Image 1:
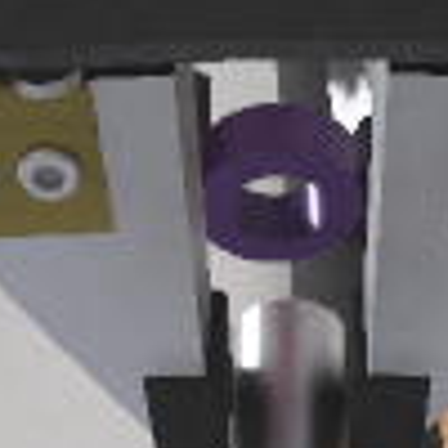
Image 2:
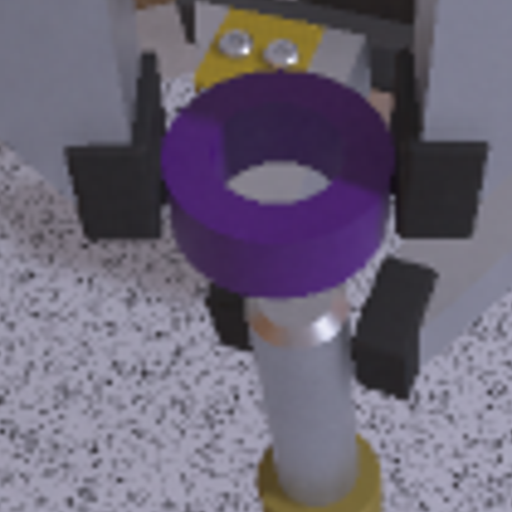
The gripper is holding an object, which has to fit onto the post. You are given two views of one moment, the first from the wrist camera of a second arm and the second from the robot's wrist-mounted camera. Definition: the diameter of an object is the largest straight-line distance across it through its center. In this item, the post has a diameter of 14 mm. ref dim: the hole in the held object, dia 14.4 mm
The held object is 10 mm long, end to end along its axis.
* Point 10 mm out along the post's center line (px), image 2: (290, 252)
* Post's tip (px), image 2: (295, 296)
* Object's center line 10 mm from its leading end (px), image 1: (275, 162)
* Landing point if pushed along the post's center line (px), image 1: (276, 346)
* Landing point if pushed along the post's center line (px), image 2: (295, 331)
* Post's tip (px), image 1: (290, 322)

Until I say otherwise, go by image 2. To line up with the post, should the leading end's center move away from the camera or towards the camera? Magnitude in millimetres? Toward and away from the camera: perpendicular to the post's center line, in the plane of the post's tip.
Away, 5 mm

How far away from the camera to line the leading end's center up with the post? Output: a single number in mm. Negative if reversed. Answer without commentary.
5
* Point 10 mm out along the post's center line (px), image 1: (290, 265)

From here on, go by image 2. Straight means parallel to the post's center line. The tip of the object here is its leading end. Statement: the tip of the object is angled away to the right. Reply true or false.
false

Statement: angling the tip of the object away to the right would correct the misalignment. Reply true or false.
true
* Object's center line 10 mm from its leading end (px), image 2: (277, 151)
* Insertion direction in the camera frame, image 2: [0.08, 0.52, 0.85]
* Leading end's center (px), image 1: (278, 210)
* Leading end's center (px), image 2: (279, 210)
